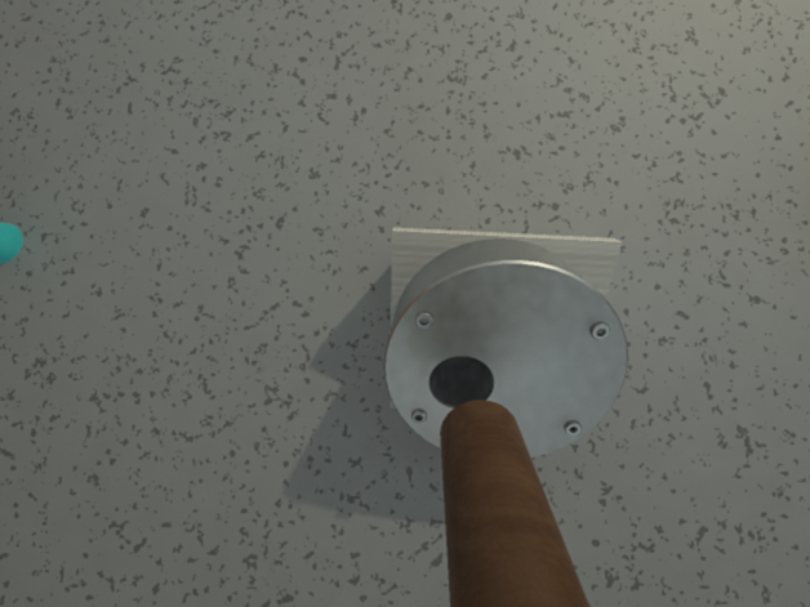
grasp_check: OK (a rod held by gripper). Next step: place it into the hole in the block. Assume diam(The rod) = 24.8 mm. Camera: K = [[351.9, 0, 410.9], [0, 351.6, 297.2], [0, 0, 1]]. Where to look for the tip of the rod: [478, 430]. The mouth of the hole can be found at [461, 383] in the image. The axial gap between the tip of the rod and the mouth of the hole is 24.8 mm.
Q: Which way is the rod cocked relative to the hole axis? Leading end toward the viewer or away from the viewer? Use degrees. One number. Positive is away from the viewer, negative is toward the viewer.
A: 6
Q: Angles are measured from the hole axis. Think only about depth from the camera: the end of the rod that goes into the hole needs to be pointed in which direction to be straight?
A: Toward the camera
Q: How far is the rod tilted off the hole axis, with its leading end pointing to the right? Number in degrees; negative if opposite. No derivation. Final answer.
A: -3
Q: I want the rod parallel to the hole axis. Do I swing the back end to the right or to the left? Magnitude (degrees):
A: 3° left
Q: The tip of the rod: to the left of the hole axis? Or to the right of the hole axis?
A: Right
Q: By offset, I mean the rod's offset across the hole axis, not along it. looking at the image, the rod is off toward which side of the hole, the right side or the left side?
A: the right side
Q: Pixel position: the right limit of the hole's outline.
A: [494, 380]
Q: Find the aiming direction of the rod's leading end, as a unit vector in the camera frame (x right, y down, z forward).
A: [0.04, -0.29, 0.96]
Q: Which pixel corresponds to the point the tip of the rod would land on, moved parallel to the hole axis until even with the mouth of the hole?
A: [471, 382]
